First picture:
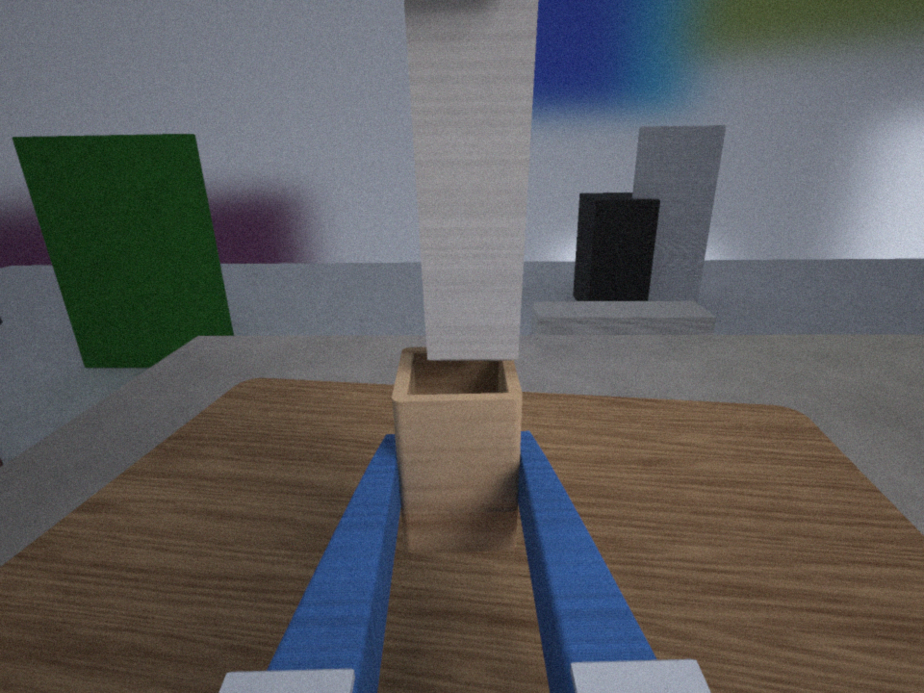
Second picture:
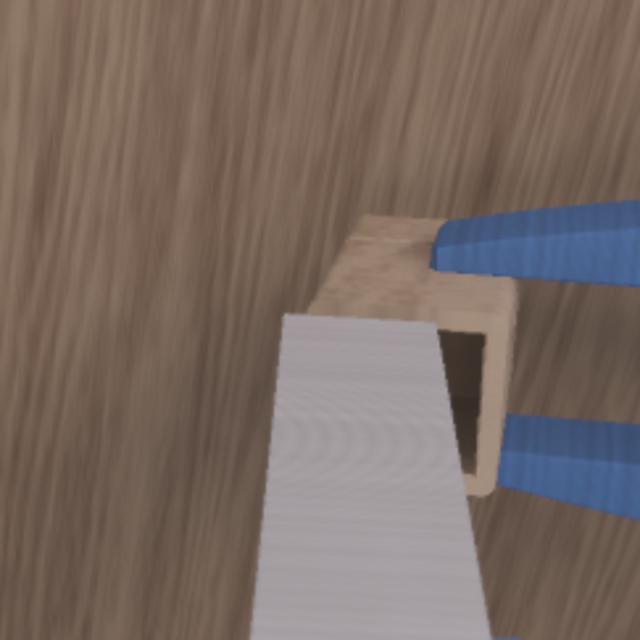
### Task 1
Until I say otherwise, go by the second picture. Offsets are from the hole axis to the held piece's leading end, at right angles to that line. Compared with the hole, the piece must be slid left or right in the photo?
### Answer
Right

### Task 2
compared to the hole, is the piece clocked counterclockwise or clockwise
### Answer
clockwise

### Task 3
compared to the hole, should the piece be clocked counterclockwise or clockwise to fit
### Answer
counterclockwise

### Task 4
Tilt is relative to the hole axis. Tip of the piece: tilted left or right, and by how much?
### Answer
Left by 9°

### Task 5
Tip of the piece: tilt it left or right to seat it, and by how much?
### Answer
Right by 9°

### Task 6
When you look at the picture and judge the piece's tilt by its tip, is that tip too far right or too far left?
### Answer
The tip is too far left.

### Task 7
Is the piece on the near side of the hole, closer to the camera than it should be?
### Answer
Yes

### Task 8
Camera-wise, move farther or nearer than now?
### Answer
Farther

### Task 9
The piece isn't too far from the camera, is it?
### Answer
No, it isn't.
